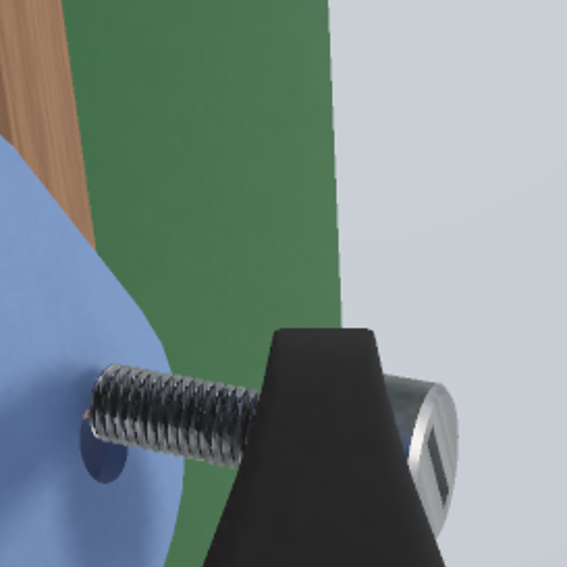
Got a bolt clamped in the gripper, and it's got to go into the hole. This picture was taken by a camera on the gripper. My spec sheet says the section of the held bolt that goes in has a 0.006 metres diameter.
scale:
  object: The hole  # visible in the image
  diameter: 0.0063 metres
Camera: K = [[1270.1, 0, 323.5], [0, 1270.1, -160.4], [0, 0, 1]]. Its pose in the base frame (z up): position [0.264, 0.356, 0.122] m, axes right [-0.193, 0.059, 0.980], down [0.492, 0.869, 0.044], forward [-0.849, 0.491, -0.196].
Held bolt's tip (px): (106, 400)
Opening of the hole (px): (104, 441)
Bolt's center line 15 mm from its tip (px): (270, 433)
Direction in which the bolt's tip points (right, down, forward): [-0.92, 0.00, 0.39]
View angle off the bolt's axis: 60°
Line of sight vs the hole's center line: 52°
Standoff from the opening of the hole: 1.1 mm
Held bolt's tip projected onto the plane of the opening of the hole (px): (96, 402)
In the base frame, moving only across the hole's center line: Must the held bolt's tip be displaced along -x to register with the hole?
No
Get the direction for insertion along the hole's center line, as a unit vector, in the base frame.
[0.00, 0.43, -0.90]
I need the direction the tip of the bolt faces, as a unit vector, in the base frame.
[-0.15, 0.14, -0.98]
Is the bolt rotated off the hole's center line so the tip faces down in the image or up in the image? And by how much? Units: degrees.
18° up
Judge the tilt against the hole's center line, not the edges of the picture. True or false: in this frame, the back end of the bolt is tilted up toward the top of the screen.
False
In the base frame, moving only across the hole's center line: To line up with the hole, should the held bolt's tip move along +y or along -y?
+y
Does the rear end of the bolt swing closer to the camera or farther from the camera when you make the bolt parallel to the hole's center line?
Closer
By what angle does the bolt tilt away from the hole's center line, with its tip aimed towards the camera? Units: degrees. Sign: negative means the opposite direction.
7
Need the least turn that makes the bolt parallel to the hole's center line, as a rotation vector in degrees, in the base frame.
[17, -8, -4]
